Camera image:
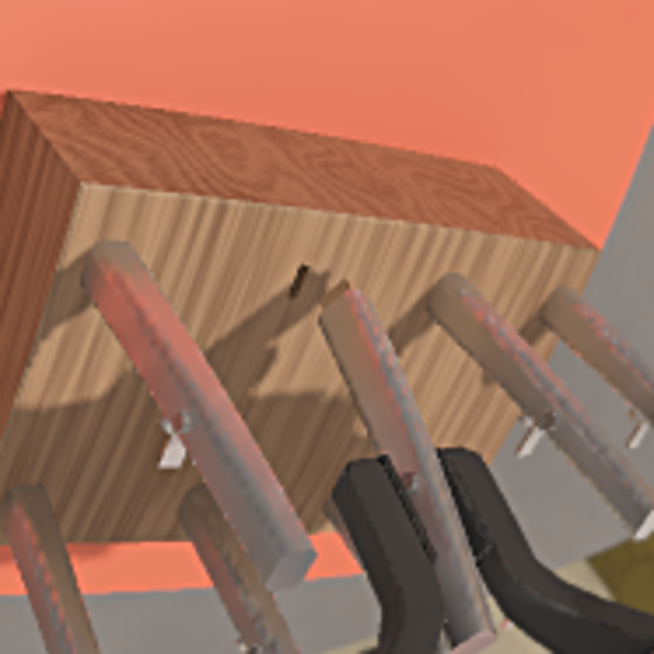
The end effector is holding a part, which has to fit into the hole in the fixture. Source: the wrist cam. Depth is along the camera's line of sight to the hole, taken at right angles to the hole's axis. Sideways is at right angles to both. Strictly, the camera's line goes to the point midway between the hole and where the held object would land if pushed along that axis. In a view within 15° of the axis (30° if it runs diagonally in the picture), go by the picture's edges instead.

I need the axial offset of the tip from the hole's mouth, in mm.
3.1

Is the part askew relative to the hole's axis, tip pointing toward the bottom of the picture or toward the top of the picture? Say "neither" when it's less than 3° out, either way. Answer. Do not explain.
Up

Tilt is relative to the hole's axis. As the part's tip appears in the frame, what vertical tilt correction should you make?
Tip tilted down

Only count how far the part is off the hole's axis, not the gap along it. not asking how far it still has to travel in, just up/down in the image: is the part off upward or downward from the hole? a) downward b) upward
b

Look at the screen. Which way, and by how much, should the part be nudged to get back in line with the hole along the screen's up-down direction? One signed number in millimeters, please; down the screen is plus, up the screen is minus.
+3.1 mm

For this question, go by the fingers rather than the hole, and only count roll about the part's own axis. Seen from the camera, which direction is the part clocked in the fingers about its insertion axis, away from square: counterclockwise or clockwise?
clockwise

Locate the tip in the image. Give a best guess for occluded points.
(334, 291)

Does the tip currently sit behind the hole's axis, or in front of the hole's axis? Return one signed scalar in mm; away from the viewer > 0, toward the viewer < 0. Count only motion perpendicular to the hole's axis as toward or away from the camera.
+3.7

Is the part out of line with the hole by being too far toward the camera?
No

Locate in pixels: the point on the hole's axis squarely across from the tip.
(308, 293)

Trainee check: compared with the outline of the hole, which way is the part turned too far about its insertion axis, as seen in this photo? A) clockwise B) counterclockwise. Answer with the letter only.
A

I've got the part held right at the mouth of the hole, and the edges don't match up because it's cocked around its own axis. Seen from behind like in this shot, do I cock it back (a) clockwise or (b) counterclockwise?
b

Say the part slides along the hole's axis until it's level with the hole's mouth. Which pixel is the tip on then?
(324, 279)

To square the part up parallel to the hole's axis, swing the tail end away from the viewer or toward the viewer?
Away

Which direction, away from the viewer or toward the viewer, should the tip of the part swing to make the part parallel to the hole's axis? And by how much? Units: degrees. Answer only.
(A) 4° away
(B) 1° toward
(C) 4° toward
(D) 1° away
C

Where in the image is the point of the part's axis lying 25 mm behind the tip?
(392, 419)

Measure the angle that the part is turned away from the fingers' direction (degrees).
10

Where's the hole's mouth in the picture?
(298, 282)

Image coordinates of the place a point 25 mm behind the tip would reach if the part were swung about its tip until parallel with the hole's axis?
(428, 398)

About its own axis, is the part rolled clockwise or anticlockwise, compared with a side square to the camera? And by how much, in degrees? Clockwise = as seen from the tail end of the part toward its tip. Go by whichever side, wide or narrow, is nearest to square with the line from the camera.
Can't tell exactly from this view: somewhere between 2° clockwise and 30° anticlockwise. I'd look again from closer, or from another side.

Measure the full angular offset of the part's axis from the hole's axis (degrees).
13
